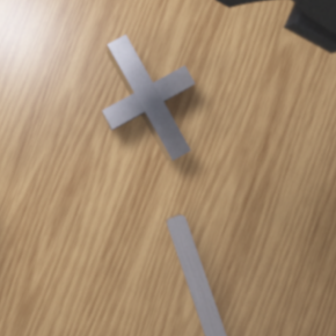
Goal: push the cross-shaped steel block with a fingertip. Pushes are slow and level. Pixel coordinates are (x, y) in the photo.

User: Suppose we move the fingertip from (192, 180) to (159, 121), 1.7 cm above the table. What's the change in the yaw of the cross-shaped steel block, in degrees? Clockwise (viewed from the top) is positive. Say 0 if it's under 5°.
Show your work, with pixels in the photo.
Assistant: In the photo, it goes mostly up.
The center of mass is at (146, 99).
The push's line passes through the center of mass.
Pushing up, through the center of mass, slides it with almost no turn.
Answer: 0
